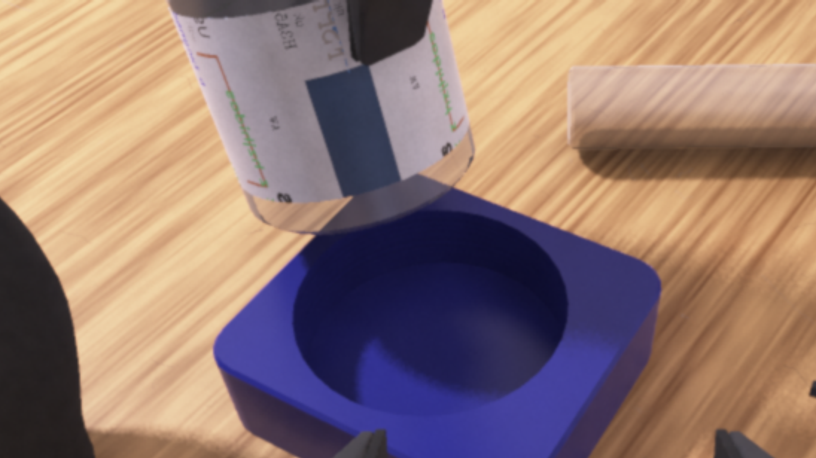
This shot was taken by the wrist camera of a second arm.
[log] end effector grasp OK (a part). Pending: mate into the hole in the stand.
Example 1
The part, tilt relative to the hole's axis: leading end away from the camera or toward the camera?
Toward
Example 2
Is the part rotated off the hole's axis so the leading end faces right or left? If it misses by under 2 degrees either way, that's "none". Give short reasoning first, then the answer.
Leading end at (364, 178)
30 mm back along its center line: (326, 56)
If it were straight, that would be at (345, 70)
The difference has a component of 17.6 px left
At about 4.58 px/mm, that's 17.6 / 4.58 = 3.8 mm
Its upper end leans asin(3.8 / 30) = 7° that way, so its leading end points right
Final answer: Right
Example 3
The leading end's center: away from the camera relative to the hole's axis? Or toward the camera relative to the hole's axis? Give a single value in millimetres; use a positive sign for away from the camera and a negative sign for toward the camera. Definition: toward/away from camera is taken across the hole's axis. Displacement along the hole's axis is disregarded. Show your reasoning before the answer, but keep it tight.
Leading end at (364, 178), hole at (430, 304)
Gap along the axis ≈ 15.9 mm
Pushed straight in, it lands at (372, 226)
Its miss has a component of 84.7 px away from the camera
Scale that way ≈ 2.89 px/mm
Offset = 84.7 / 2.89 = 29.3 mm
Final answer: 29.3
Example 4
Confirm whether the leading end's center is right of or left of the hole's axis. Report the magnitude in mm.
Left, 11.4 mm
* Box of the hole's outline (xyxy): [292, 210, 567, 415]
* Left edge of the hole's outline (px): (292, 323)
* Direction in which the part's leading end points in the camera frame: [0.18, 0.76, 0.63]
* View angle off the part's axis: 66 degrees
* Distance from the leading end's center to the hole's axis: 31.4 mm
